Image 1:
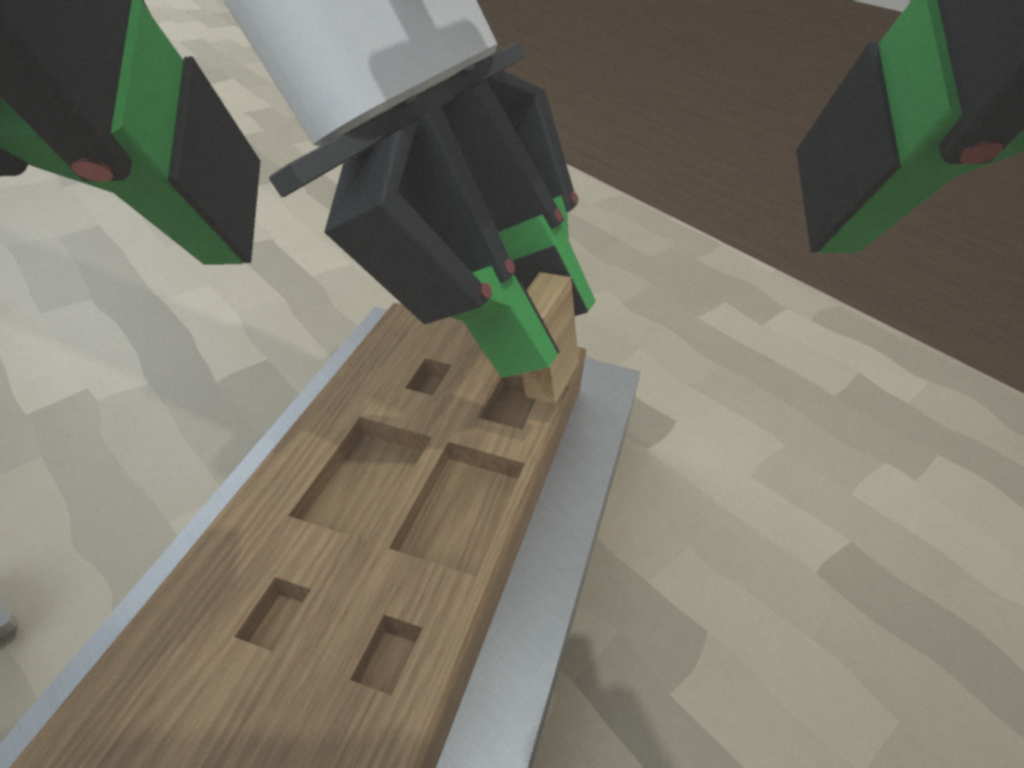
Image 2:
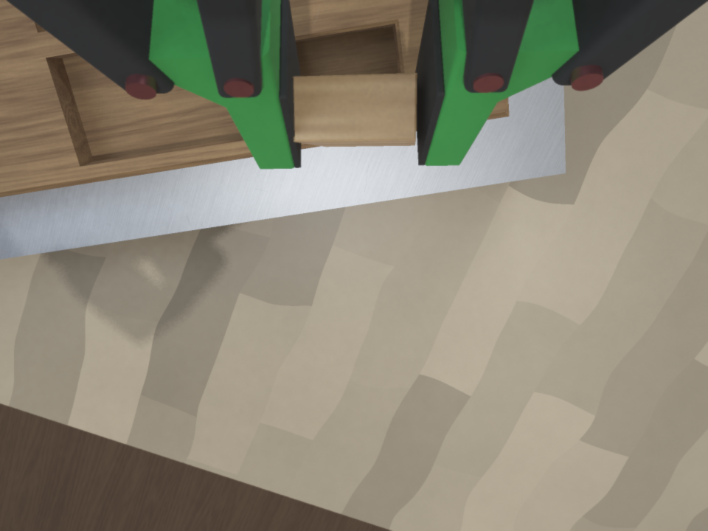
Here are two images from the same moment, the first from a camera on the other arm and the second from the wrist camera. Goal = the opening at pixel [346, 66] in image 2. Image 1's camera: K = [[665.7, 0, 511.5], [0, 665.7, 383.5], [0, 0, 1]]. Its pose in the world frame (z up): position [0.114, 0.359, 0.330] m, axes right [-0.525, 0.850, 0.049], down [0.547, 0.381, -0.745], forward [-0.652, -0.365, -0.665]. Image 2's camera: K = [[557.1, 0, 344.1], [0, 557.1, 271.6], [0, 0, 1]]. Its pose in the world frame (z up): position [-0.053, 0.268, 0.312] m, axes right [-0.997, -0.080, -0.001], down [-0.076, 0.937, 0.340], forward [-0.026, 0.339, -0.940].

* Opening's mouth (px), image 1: [512, 398]
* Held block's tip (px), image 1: [553, 380]
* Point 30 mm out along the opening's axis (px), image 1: [516, 337]
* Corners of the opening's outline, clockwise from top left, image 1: [503, 370], [543, 380], [522, 428], [479, 416]
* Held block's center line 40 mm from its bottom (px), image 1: [541, 295]
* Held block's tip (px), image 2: [370, 122]
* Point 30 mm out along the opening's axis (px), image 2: [346, 65]
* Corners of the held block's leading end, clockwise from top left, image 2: [325, 99], [415, 97], [415, 145], [325, 147]
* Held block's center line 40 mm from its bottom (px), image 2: [354, 108]
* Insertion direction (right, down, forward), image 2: [0.00, -0.34, 0.94]
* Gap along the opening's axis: 11 mm
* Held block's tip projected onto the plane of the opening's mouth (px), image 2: [368, 119]
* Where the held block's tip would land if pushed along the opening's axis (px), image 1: [550, 400]

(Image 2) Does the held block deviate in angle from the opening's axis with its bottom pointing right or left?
Right

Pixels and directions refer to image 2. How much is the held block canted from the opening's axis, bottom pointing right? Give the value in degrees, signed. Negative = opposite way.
+6.8

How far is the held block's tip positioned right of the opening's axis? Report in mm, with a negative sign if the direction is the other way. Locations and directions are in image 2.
+6

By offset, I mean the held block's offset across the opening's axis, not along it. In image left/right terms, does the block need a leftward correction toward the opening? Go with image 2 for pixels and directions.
Yes

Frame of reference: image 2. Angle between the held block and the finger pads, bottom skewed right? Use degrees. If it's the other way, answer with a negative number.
+6.6

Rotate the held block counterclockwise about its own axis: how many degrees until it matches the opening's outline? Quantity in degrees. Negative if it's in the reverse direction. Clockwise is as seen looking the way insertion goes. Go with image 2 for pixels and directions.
+7.8

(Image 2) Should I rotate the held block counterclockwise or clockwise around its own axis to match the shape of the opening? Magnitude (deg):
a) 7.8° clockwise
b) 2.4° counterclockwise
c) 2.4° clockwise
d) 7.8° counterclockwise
d

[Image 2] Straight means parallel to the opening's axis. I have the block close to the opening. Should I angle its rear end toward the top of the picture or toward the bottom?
Bottom

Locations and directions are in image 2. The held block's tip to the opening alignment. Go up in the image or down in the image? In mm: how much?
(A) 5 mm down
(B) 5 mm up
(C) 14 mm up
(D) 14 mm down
C

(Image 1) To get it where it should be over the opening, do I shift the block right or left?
left

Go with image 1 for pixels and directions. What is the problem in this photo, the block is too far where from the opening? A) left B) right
B
